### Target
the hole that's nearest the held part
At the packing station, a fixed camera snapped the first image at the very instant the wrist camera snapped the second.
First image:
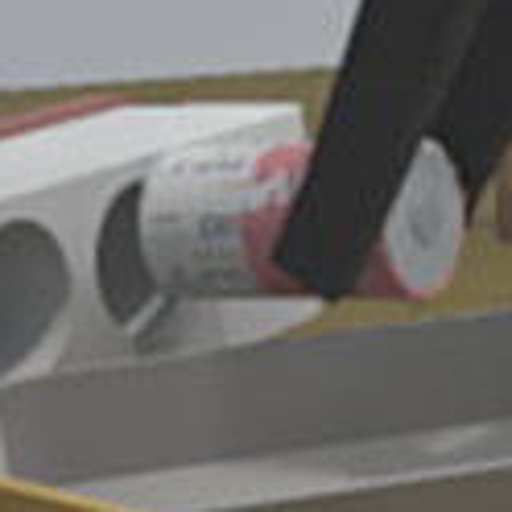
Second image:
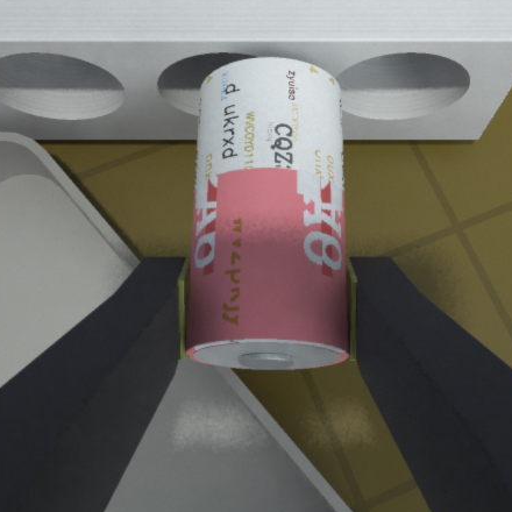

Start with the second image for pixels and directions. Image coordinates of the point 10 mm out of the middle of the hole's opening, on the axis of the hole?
x=226, y=126
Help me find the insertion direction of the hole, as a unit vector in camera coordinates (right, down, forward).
[0.00, -0.93, 0.36]
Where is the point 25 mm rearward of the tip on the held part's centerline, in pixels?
x=269, y=193
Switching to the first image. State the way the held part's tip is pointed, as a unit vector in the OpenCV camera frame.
[-0.87, 0.04, 0.48]
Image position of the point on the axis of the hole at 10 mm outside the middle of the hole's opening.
x=180, y=257
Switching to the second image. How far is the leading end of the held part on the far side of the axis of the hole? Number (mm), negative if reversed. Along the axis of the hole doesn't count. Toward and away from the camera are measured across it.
-5.6
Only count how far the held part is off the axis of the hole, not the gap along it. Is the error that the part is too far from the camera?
No
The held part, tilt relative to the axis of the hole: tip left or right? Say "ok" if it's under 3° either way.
ok
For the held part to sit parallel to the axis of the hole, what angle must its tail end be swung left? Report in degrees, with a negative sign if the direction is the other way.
-1
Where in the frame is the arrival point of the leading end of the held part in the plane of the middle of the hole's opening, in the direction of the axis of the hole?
x=270, y=78
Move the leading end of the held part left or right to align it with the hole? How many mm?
10.4 mm left
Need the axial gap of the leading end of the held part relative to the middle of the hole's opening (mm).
4.4
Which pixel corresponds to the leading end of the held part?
x=270, y=94
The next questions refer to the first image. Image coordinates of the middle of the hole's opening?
x=142, y=256
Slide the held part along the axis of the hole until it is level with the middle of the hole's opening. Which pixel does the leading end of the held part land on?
x=168, y=222
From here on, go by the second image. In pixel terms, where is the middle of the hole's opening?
x=227, y=89
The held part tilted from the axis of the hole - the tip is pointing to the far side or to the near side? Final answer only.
far side
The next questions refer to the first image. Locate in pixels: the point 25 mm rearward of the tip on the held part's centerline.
x=279, y=221
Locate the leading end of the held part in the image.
x=184, y=223
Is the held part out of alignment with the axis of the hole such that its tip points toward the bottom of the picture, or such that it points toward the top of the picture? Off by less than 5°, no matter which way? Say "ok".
ok
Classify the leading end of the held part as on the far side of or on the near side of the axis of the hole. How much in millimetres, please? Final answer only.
9.1 mm to the far side
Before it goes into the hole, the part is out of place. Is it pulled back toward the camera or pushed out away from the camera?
Pushed out
